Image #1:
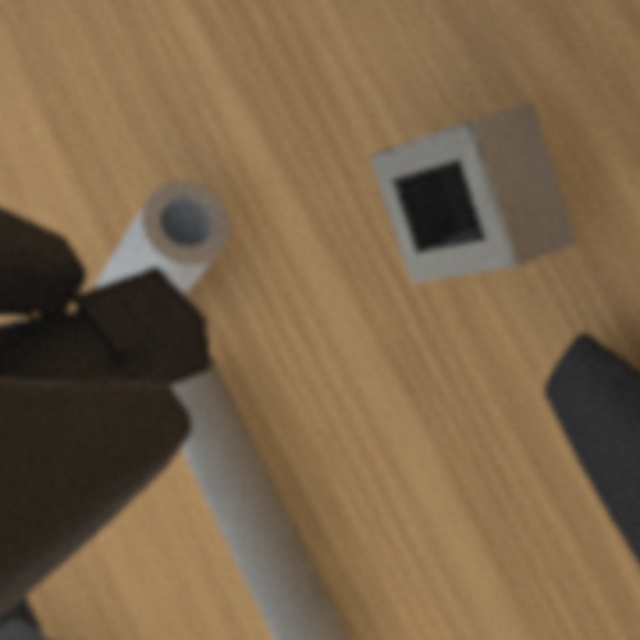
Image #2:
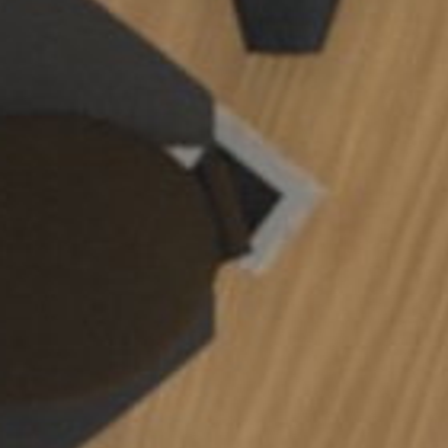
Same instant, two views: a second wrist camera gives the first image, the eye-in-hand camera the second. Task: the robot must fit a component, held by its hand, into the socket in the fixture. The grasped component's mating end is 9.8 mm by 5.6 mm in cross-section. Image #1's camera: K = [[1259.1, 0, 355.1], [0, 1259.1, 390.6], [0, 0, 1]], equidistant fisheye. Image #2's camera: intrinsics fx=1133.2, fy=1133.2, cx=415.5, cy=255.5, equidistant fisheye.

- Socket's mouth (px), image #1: (437, 208)
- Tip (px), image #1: (185, 316)
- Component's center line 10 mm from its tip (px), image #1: (83, 354)
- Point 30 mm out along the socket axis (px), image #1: (153, 312)
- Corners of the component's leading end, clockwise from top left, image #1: (159, 267), (207, 317), (211, 366), (165, 315)
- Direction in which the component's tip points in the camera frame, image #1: [0.84, -0.35, 0.42]
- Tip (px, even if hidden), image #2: (215, 215)
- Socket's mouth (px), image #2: (230, 190)
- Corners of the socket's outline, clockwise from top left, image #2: (213, 141), (280, 195), (247, 239), (181, 184)
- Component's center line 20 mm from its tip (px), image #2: (155, 229)
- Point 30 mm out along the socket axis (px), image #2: (145, 192)
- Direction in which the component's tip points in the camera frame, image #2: [0.09, -0.10, 0.99]
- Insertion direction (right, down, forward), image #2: [0.12, -0.06, 0.99]
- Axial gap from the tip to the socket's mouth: 25.0 mm
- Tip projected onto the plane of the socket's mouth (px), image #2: (275, 209)
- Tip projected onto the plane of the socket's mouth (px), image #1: (408, 233)
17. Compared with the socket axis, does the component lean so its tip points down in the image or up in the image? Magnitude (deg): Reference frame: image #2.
Up, 2°
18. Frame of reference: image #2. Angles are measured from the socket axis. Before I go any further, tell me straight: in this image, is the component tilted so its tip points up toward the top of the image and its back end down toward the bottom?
Yes
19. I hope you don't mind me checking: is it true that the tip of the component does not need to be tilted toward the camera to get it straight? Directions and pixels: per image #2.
No
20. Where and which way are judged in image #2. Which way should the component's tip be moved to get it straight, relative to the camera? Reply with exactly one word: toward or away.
toward
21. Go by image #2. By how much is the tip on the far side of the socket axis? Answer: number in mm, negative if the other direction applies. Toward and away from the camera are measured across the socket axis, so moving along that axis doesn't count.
-5.7
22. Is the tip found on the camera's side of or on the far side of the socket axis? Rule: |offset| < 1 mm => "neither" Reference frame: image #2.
Camera's side
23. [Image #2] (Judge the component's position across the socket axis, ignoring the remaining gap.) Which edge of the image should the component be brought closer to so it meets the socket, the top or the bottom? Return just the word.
top
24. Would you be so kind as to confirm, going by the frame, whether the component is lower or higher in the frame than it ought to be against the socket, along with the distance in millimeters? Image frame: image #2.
Lower, 2.7 mm
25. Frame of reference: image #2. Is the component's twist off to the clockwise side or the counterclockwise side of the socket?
clockwise
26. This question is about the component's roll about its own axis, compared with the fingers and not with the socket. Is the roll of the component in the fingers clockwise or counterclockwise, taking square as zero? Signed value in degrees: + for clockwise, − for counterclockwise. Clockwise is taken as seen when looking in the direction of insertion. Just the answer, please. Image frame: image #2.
-17
